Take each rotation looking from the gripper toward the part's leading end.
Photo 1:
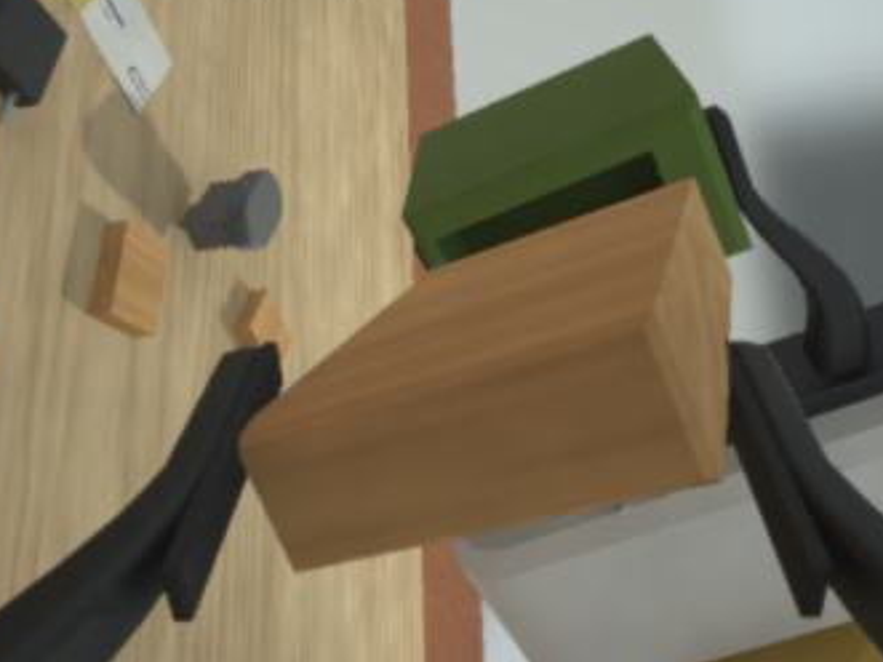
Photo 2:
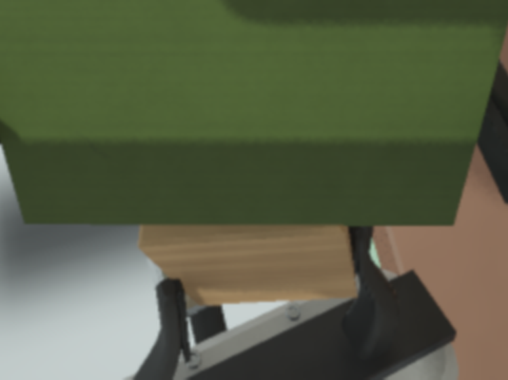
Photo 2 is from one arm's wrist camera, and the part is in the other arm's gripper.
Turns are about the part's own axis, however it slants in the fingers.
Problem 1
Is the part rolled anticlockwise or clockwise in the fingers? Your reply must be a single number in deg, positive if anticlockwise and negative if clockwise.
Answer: 22.7
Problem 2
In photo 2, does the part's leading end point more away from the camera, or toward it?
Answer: Toward
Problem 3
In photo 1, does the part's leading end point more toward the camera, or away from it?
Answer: Away
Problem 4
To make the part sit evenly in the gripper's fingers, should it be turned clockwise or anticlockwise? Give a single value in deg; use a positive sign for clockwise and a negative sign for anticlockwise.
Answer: 22.7
